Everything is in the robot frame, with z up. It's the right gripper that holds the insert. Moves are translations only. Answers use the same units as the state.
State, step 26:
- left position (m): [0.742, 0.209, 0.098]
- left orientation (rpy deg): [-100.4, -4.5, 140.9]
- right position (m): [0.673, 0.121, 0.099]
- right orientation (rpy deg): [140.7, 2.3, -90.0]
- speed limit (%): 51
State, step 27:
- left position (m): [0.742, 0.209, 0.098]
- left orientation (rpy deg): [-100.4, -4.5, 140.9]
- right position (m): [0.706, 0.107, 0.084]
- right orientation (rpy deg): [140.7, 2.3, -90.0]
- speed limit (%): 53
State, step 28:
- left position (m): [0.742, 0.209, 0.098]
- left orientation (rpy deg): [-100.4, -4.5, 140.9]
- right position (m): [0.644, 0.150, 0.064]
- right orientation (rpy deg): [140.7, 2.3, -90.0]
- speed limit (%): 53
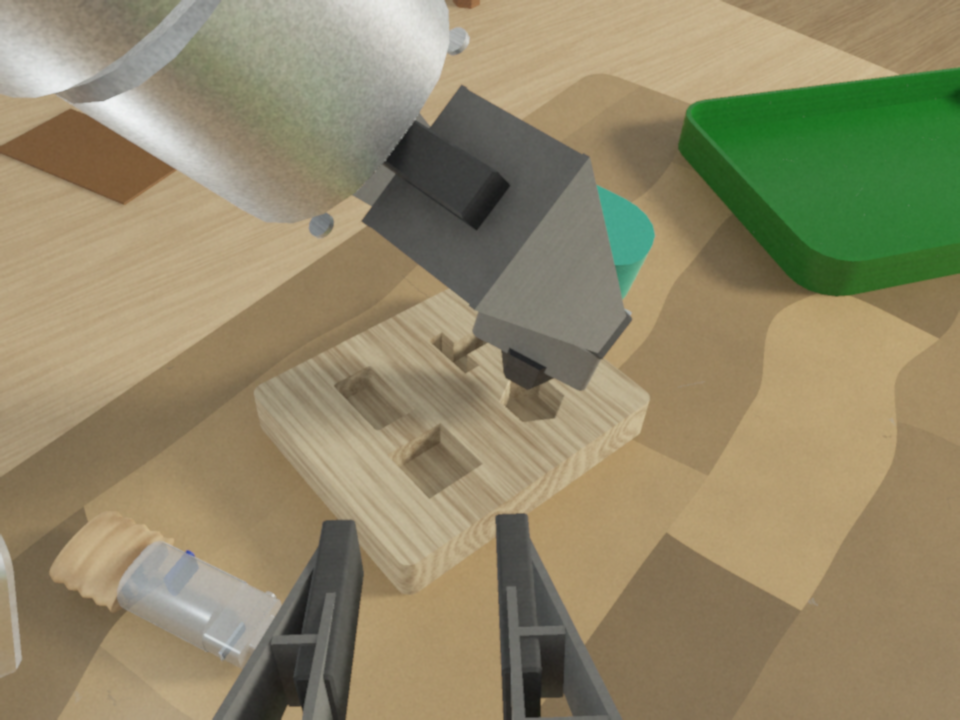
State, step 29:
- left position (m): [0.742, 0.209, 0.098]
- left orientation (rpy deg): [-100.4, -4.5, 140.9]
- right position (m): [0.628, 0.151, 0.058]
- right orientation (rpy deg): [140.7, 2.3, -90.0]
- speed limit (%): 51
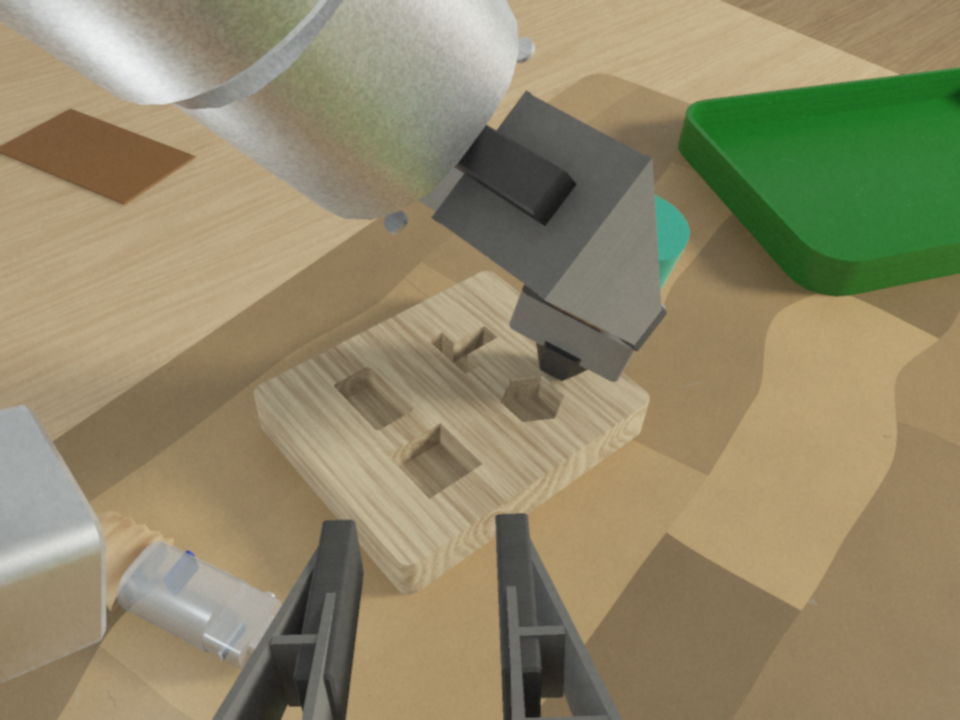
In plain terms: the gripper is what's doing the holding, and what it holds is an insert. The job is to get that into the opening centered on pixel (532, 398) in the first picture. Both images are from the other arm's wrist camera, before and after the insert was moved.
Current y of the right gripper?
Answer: 0.151 m
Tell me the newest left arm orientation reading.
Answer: [-100.4, -4.5, 140.9]
